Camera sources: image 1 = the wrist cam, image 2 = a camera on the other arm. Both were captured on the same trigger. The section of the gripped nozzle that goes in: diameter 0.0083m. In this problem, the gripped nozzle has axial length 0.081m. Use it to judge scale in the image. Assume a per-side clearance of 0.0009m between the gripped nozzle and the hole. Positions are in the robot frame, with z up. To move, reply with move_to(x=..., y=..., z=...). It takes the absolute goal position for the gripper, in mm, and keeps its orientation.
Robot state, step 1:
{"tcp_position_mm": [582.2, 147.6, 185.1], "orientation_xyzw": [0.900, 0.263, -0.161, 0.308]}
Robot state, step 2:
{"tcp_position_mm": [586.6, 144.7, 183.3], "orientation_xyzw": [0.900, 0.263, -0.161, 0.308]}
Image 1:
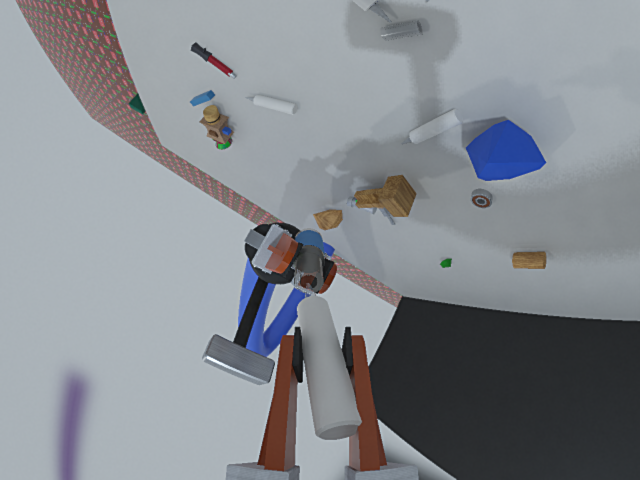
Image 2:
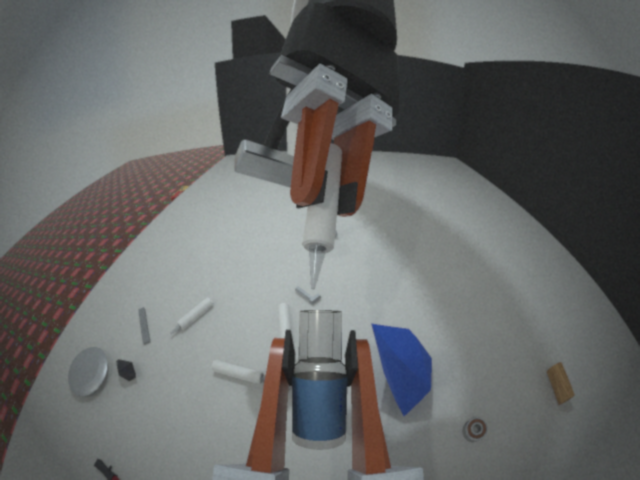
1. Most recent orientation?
[0.900, 0.263, -0.161, 0.308]
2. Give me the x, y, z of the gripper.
[586.6, 144.7, 183.3]
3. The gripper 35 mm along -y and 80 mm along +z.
move_to(x=586.6, y=109.7, z=263.3)
